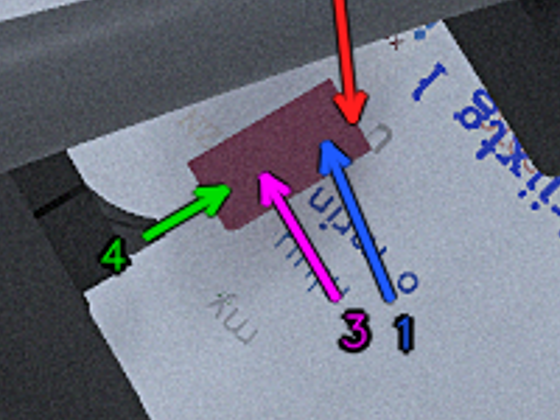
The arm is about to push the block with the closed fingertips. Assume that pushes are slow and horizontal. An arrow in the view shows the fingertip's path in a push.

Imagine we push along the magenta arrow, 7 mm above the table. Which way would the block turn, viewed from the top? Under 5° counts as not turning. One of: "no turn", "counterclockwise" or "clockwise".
clockwise

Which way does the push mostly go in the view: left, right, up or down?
up

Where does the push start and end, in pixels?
From (335, 297) to (264, 177)
